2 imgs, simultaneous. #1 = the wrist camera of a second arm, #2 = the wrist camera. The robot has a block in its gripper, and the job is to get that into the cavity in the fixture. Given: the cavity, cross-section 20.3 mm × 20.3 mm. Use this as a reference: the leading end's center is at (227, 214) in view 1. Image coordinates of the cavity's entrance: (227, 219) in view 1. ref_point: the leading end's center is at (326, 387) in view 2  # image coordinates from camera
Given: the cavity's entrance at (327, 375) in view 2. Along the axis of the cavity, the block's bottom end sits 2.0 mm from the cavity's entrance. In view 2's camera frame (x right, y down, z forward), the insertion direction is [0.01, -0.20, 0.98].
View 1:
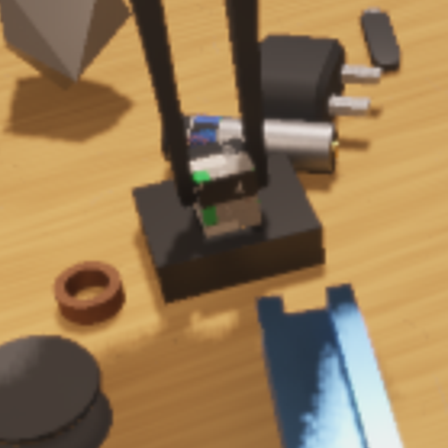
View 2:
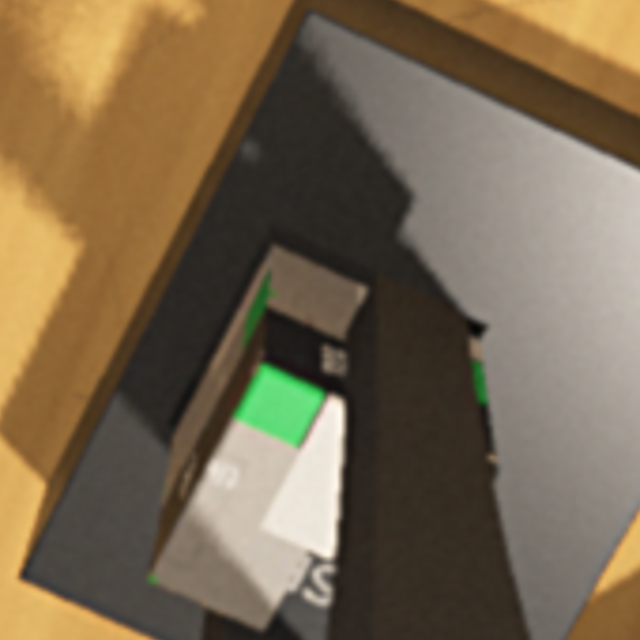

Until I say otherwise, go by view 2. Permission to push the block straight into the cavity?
Yes. It's lined up and straight, so slide it straight in.
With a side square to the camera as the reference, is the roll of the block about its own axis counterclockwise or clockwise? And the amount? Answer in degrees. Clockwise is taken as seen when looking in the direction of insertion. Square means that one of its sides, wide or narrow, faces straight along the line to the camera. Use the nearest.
Clockwise, 25°
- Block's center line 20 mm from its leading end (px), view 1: (219, 163)
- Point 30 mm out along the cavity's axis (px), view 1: (215, 142)
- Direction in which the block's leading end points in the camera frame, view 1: [0.05, 0.62, 0.79]
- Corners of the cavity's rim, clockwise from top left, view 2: (271, 222), (489, 325), (380, 523), (166, 424)
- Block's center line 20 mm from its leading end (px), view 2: (322, 514)
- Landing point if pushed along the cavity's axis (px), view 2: (326, 376)
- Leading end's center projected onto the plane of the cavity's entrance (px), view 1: (227, 219)
